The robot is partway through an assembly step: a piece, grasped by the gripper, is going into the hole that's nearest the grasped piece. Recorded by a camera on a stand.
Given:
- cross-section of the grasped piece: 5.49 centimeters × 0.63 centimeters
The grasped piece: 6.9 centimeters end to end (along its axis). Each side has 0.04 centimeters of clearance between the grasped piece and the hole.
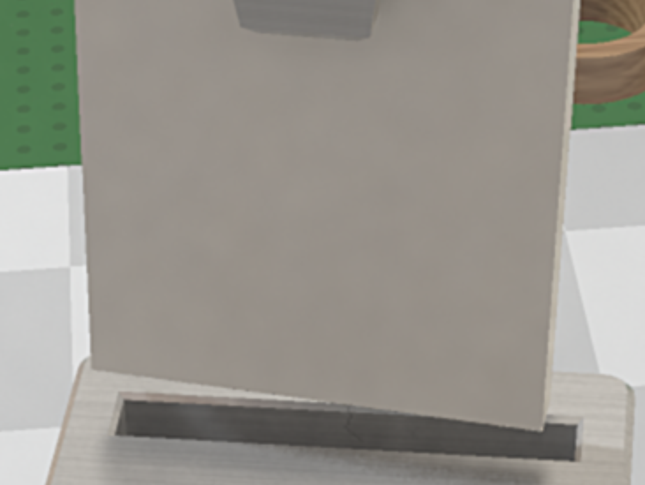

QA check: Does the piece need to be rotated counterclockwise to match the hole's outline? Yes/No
Yes
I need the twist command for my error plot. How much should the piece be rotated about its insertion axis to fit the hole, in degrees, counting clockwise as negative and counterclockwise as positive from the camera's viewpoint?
6°
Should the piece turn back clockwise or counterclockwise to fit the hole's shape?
counterclockwise
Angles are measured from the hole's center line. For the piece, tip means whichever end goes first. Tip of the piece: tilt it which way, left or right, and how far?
2° to the right
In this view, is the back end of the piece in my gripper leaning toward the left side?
No
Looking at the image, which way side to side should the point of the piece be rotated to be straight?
Right
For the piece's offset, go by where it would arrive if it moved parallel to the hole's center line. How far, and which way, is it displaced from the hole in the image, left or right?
3.0 mm left
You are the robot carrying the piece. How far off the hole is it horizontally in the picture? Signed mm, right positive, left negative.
-3.0 mm
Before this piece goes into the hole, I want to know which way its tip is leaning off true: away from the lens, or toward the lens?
Toward the lens
